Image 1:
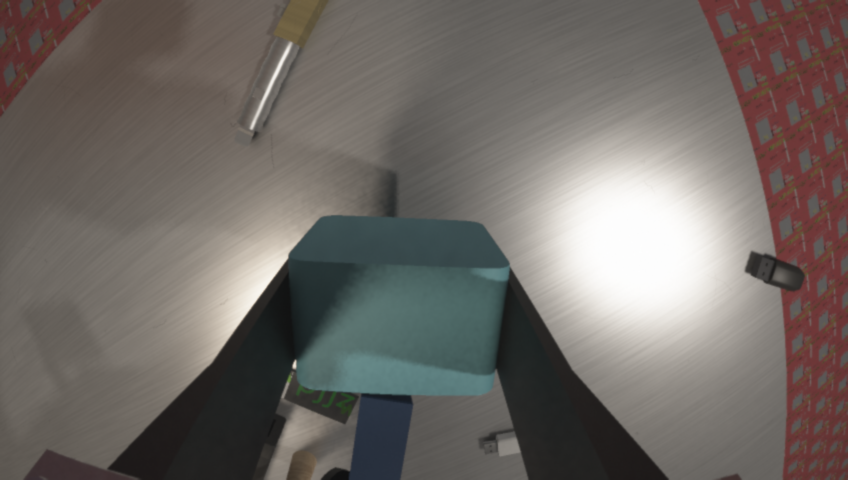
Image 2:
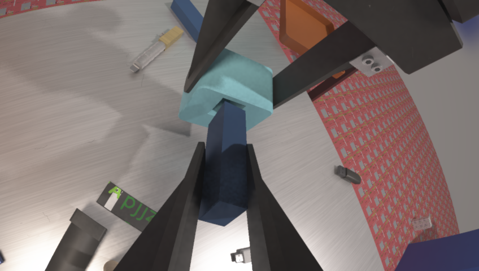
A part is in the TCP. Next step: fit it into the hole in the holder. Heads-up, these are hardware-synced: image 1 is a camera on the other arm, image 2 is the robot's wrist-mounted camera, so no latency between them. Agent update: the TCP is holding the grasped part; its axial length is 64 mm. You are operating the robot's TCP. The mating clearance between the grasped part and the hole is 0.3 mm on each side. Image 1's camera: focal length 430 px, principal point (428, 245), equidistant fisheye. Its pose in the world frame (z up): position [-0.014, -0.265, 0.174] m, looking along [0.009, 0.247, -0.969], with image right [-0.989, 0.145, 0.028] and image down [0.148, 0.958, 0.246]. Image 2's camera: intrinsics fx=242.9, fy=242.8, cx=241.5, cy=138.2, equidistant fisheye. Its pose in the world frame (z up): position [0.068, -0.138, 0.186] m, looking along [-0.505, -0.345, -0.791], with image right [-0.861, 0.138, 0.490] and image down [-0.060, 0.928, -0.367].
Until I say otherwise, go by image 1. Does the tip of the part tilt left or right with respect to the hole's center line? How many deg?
right, 8 degrees
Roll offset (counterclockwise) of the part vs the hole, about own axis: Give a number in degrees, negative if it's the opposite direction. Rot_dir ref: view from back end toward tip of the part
-1
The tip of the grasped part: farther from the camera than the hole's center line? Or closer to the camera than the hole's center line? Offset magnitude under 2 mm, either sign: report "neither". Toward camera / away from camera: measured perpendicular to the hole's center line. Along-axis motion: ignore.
closer
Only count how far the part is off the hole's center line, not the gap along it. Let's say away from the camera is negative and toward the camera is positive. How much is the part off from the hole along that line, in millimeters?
+2.9 mm
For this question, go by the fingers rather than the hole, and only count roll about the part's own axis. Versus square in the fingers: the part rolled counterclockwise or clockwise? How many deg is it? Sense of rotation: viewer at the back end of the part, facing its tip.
clockwise, 28 degrees
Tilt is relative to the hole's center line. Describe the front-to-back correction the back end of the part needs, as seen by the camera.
Leaning away from the camera
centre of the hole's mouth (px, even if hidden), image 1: (389, 363)
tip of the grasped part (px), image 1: (386, 388)
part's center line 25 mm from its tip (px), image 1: (374, 468)
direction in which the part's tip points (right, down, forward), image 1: [0.16, -0.98, 0.08]
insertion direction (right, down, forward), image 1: [0.06, -0.96, -0.28]
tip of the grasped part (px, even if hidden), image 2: (226, 117)
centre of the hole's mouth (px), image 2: (226, 109)
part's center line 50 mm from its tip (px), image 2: (223, 188)
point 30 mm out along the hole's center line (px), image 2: (221, 155)
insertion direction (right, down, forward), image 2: [0.06, -0.91, 0.41]
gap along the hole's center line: 6.8 mm
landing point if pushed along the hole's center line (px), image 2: (227, 107)
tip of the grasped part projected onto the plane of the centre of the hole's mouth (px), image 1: (387, 368)
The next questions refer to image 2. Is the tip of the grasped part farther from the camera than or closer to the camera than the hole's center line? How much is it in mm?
closer, 2.8 mm
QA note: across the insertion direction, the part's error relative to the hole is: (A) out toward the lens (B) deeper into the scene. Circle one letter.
A
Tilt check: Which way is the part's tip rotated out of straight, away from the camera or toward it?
The tip is rotated 22° away from the camera.
